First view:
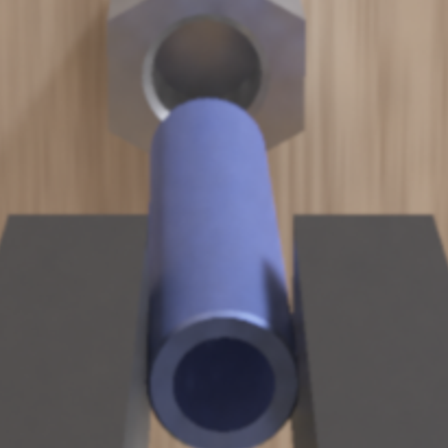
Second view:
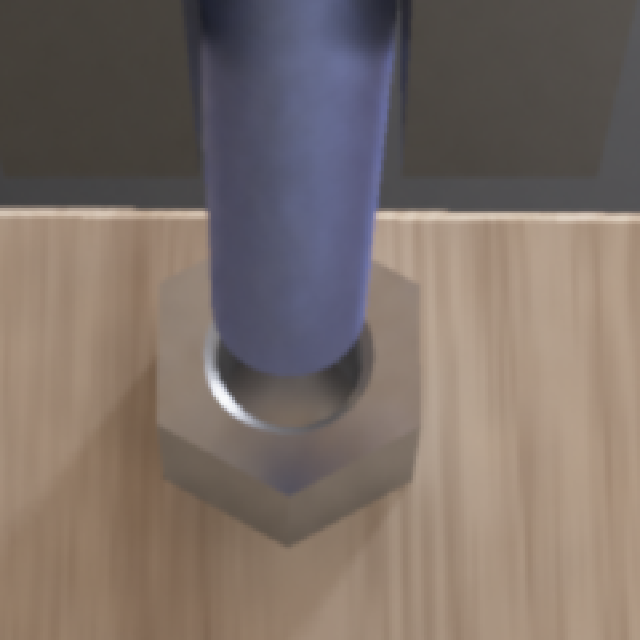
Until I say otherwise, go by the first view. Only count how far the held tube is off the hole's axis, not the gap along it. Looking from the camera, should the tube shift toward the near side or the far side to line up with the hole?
Near side
